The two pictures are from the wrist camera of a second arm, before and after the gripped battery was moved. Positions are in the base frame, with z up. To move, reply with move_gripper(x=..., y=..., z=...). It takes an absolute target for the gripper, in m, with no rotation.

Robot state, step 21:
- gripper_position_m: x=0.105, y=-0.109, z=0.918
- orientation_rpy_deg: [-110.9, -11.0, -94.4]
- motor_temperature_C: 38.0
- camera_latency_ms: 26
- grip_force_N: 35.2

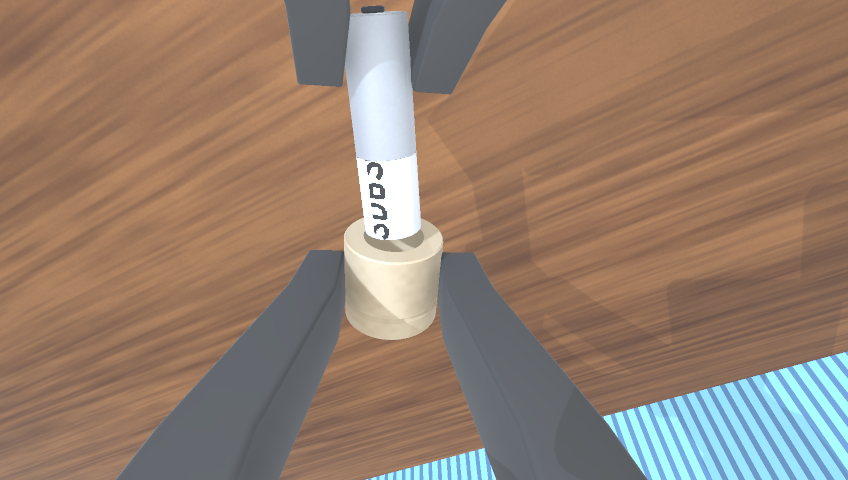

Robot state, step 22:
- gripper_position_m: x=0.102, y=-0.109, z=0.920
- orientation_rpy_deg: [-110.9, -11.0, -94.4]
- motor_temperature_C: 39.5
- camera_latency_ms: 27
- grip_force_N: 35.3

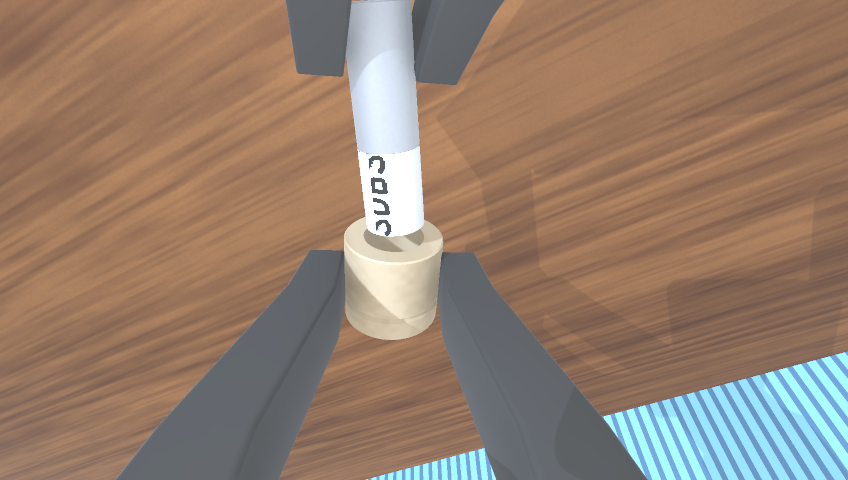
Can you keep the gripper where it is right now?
move_gripper(x=0.102, y=-0.109, z=0.920)
